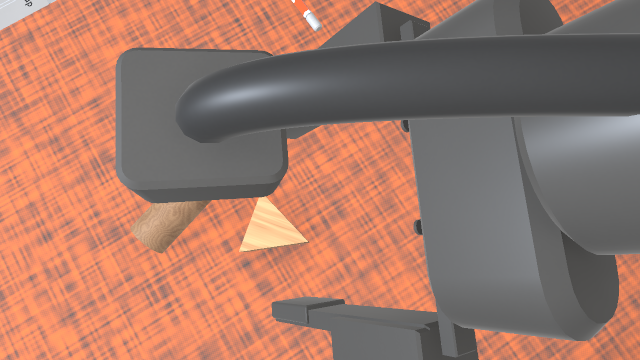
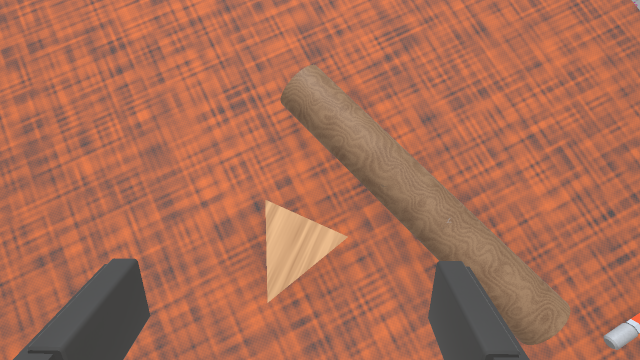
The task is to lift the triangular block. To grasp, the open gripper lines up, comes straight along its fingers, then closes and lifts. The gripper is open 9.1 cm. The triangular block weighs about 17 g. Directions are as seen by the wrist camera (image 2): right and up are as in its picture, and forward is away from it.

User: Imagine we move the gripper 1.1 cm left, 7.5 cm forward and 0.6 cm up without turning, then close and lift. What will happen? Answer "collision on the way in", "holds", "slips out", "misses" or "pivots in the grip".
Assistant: holds

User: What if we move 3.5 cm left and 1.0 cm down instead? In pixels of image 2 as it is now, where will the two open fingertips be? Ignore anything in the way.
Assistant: (35, 319) and (321, 322)

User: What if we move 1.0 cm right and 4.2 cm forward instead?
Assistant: (216, 258) and (423, 260)

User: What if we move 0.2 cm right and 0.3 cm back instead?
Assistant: (145, 291) and (439, 293)

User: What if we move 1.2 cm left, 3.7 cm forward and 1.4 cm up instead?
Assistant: (161, 227) and (376, 229)

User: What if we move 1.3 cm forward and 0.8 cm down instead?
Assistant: (162, 300) and (420, 302)

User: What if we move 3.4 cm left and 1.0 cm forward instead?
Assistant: (60, 279) and (324, 282)

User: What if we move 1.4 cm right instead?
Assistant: (187, 288) and (475, 291)
